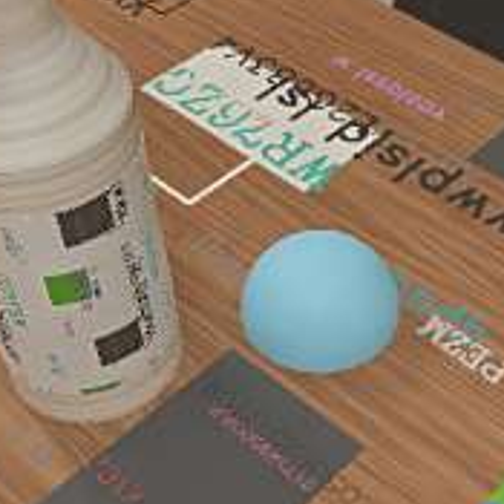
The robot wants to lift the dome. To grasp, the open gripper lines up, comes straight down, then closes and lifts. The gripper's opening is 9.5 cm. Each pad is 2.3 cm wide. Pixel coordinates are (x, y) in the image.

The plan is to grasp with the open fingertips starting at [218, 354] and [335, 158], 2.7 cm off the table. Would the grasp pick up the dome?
No
